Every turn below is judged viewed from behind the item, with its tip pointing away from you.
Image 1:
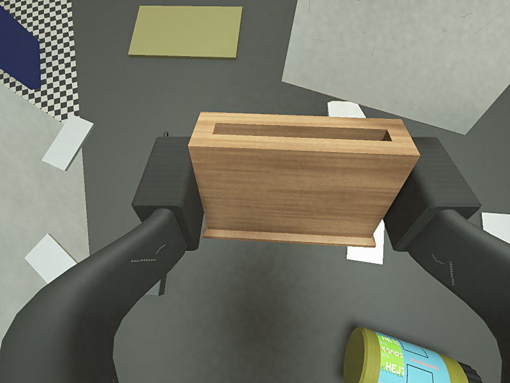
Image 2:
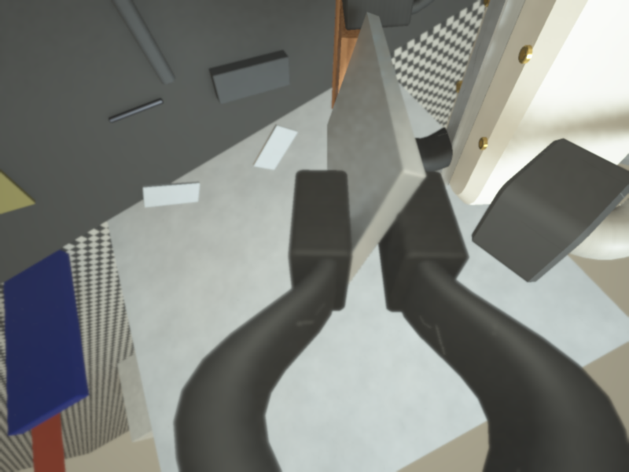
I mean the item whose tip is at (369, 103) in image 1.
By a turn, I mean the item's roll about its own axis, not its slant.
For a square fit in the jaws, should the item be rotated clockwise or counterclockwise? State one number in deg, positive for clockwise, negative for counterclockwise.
-16
